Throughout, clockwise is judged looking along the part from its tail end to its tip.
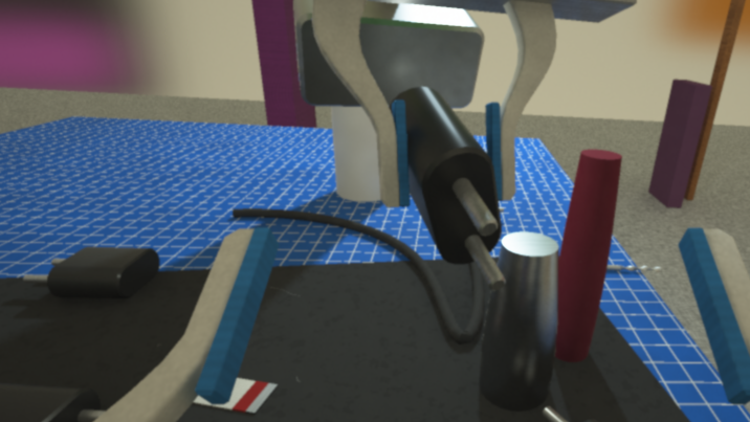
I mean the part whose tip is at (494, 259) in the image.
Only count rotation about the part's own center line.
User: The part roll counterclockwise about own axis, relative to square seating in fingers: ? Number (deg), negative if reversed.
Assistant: -18
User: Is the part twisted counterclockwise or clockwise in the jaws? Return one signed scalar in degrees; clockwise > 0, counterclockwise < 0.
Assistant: +18
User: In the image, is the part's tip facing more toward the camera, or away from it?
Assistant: toward
